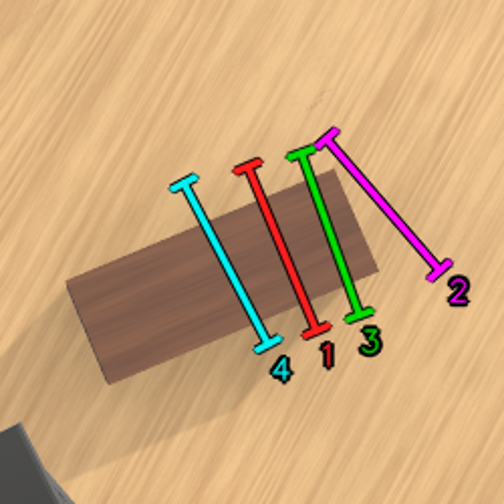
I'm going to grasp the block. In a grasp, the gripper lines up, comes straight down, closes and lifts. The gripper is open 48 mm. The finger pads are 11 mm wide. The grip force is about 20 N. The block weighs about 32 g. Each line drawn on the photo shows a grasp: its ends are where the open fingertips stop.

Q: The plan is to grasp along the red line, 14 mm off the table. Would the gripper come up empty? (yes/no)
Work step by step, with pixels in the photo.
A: Open fingertips: (247, 166) and (316, 330)
Way in: clear.
The fingers overlap it by 10 mm from their tips.
Width at the pads: 28 mm
Once gripped, the pads press on it head-on.
Weight: about 32 g
Center of mass: (215, 280), 19 mm horizontally from the middle of where it's gripped
The pads can hold that.
Answer: no
